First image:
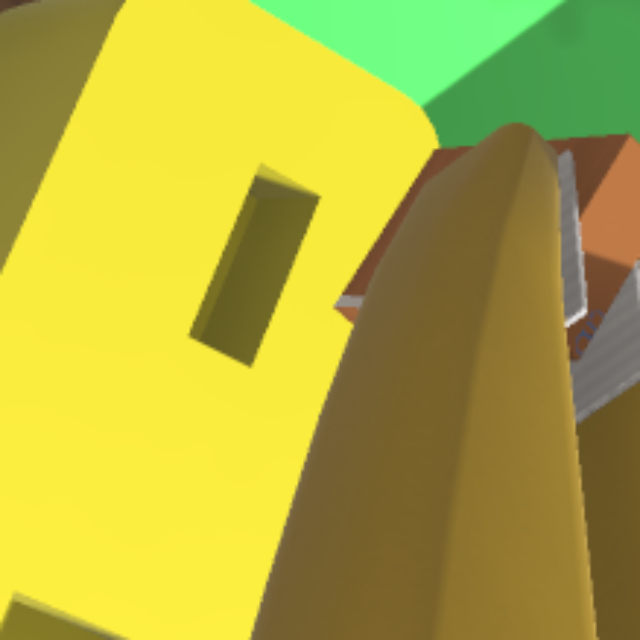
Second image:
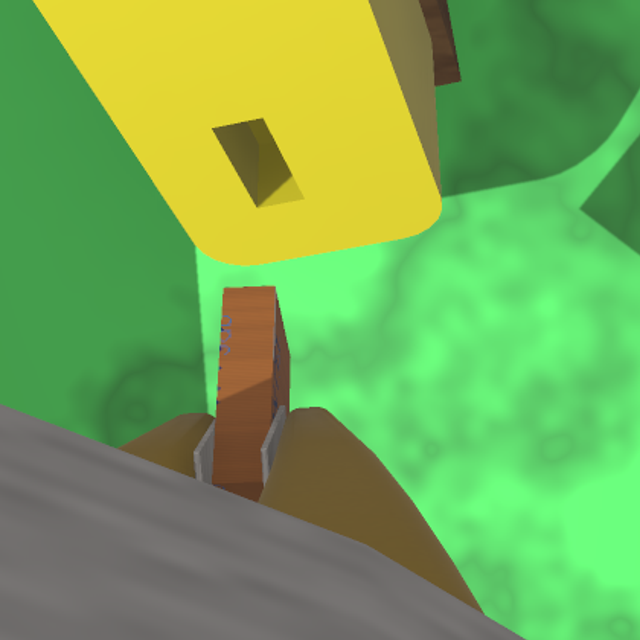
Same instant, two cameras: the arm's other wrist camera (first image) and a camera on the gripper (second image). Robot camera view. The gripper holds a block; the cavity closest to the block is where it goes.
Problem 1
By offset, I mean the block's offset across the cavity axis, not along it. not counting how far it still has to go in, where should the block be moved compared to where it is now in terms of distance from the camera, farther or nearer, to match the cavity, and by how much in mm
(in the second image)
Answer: nearer, 1 mm
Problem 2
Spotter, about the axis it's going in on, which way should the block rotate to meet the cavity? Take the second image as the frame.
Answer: Counterclockwise
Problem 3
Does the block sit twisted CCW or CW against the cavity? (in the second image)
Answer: It sits twisted 12.3° CW.
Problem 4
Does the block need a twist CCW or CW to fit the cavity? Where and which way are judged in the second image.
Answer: It needs a 12.3° twist CCW.
